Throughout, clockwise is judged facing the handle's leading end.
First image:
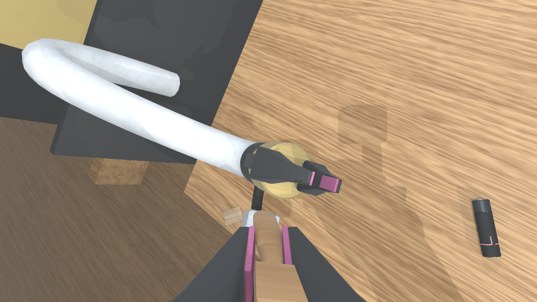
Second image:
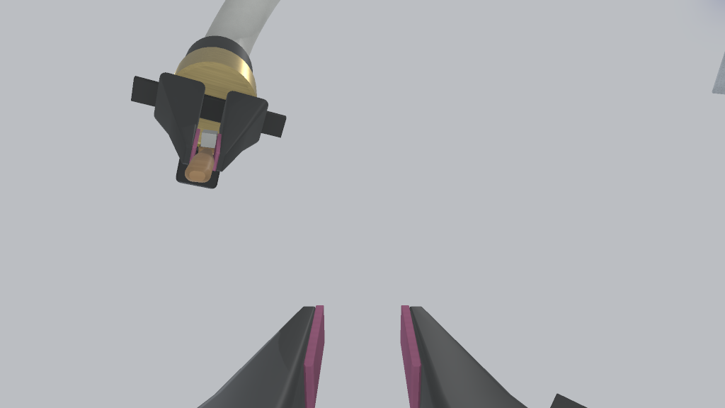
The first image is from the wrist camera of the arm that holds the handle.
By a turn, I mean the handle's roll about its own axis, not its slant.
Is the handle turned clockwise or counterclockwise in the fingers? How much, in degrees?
Counterclockwise, 7°
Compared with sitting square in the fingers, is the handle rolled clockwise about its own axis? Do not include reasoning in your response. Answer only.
No
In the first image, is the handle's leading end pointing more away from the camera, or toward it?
Away
